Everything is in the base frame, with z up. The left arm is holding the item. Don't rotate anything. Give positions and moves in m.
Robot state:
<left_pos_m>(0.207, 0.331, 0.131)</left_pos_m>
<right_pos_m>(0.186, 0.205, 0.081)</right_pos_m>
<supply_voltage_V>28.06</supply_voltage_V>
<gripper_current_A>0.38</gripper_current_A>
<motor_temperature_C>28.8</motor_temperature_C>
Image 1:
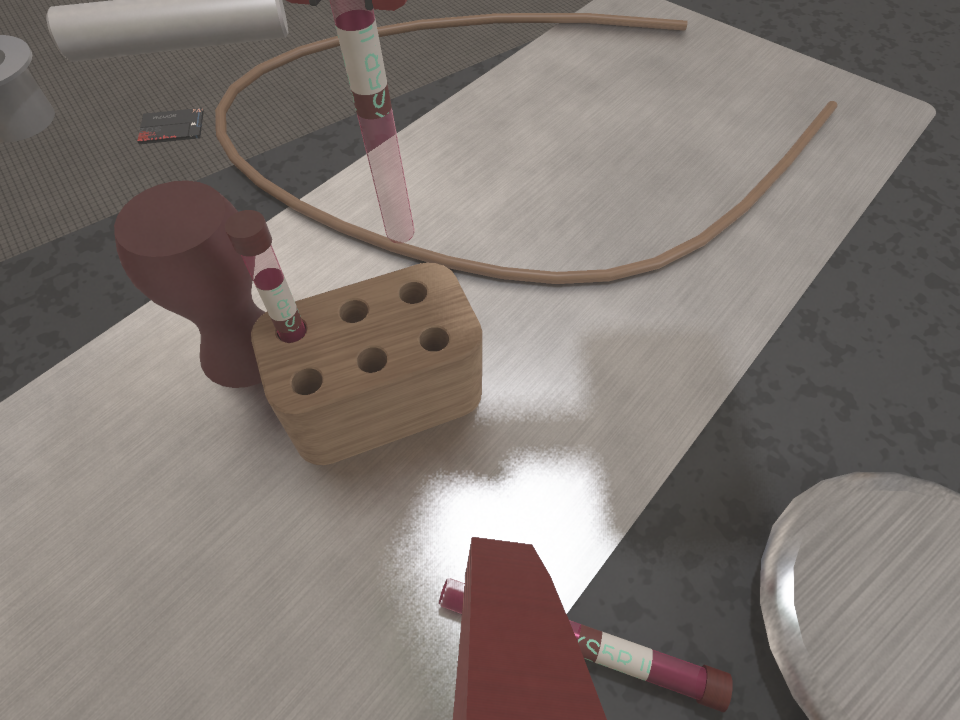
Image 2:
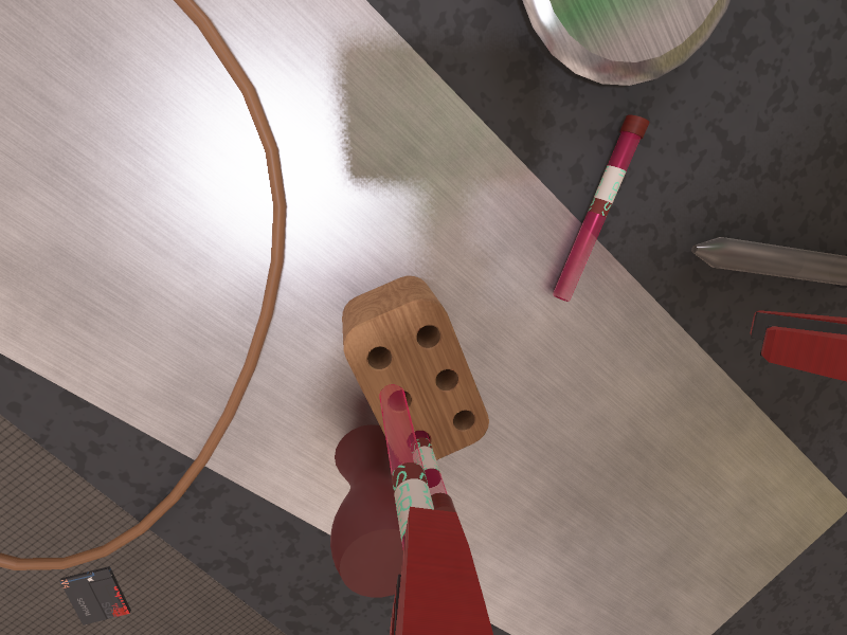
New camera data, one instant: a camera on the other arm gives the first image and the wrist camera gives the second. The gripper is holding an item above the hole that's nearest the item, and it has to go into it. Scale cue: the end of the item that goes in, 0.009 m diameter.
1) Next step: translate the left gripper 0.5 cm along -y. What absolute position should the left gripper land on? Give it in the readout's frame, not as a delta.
(0.207, 0.326, 0.131)
